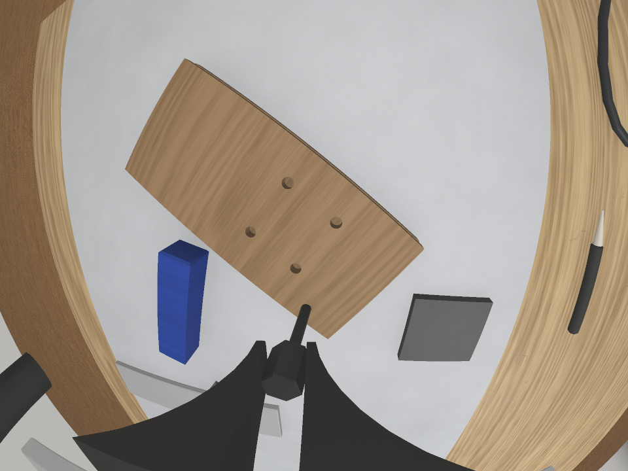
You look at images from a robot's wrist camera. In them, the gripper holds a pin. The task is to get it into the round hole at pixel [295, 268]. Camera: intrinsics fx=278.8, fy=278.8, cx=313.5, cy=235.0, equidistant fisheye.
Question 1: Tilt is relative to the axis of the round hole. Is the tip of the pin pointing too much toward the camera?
Yes
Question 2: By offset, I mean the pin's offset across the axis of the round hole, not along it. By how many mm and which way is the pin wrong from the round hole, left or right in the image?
9.9 mm right
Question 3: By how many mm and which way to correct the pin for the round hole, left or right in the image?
9.9 mm left
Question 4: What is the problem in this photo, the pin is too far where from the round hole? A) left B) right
B
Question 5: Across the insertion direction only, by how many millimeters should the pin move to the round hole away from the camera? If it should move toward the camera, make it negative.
-15.5 mm
